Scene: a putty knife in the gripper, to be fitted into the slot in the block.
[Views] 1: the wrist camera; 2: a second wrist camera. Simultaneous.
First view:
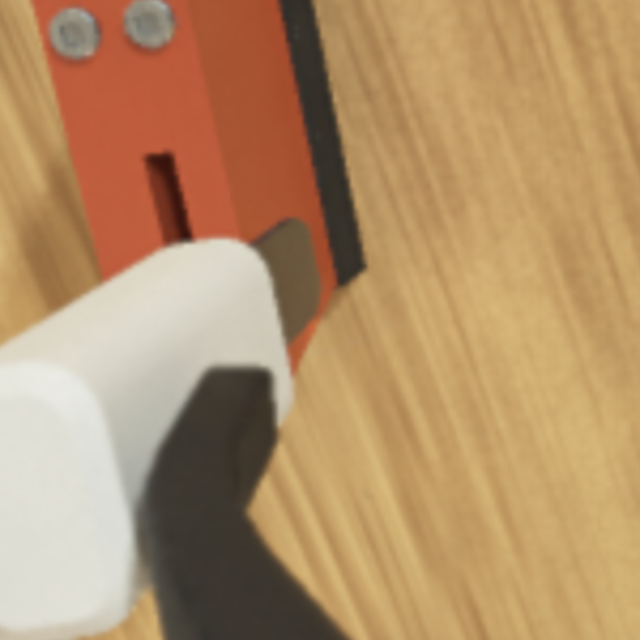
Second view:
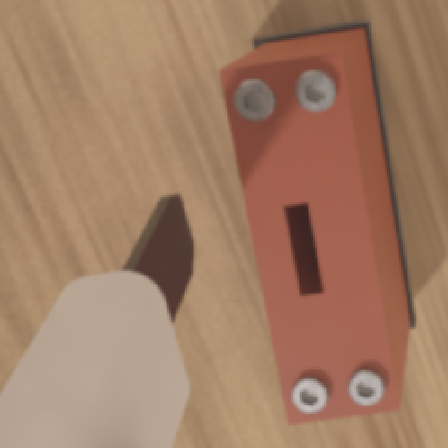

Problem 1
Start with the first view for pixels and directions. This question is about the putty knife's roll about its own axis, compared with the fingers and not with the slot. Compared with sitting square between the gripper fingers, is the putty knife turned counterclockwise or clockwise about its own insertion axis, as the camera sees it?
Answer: Counterclockwise

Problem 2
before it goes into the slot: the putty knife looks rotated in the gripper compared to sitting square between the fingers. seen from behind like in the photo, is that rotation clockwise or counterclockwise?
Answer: counterclockwise

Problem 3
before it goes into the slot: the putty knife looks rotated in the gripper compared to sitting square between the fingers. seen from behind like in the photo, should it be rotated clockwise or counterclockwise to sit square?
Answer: clockwise

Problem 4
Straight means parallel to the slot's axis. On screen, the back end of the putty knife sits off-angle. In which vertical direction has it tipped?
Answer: Up

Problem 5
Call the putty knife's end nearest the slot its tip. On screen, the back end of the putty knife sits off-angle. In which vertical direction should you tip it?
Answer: Down

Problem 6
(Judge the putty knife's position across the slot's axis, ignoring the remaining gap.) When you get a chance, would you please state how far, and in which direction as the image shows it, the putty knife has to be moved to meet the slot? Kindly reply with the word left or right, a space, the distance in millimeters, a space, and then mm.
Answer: left 19.8 mm

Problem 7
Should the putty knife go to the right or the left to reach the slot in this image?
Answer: The left

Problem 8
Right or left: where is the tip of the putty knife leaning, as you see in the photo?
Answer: right

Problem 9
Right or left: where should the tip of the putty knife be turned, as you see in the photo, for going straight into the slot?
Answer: left

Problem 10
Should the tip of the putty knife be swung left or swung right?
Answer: It should be swung left.

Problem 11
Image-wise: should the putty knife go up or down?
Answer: Up

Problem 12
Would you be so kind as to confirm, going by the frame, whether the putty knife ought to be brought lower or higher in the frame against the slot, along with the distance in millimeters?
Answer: Higher, 5.9 mm
